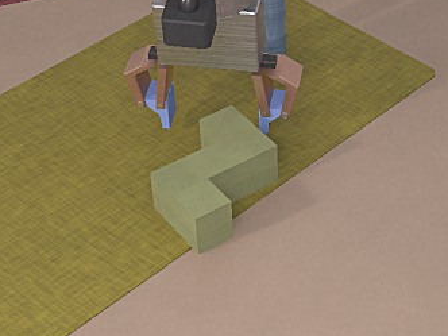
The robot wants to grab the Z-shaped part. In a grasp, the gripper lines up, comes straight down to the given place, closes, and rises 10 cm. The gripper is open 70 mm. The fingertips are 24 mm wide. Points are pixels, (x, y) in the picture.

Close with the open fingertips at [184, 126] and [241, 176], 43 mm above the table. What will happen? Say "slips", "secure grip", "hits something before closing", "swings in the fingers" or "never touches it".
never touches it
